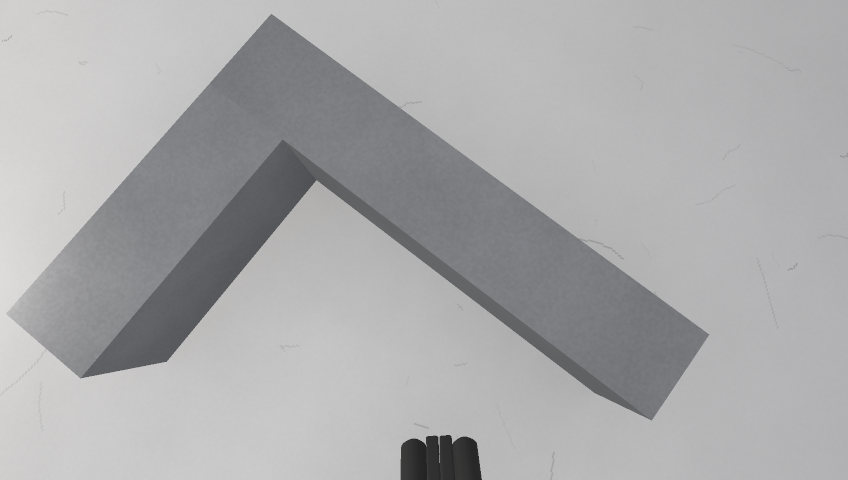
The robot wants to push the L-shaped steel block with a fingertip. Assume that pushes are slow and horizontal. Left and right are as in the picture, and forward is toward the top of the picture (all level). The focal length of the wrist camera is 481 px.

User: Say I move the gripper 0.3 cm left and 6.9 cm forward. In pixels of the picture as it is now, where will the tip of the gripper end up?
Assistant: (427, 149)

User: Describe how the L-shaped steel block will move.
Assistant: It slides, and turns counterclockwise by about 30° (seen from above).
